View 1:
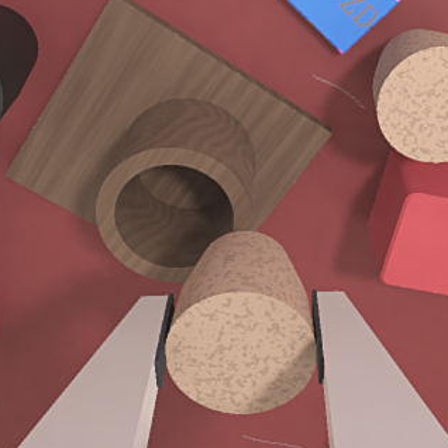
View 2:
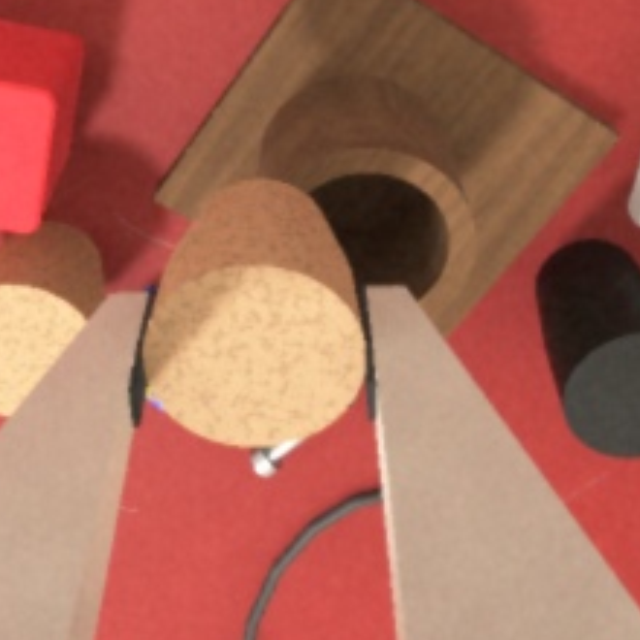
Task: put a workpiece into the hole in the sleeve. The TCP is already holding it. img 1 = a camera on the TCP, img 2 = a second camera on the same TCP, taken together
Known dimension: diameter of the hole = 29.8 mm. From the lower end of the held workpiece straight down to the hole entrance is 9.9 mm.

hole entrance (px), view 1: (174, 218)
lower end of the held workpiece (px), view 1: (245, 270)
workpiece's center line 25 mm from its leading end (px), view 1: (241, 339)
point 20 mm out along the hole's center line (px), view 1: (162, 265)
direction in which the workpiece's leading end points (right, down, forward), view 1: [-0.01, -0.37, 0.93]
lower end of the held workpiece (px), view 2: (261, 237)
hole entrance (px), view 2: (365, 247)
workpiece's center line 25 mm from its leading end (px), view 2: (255, 336)
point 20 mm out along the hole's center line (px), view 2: (374, 317)
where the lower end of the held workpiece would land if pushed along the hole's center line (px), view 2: (262, 206)
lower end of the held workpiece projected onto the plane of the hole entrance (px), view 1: (246, 246)

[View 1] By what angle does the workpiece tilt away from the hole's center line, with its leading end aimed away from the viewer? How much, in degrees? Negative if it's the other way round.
1

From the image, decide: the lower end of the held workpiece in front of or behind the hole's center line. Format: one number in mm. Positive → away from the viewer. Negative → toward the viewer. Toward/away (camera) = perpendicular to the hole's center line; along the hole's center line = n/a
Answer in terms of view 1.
5.4

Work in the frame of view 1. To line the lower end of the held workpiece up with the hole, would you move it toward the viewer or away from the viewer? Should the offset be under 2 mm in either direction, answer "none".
toward

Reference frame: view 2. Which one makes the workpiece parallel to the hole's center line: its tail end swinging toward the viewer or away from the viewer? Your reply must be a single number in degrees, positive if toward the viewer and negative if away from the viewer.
1
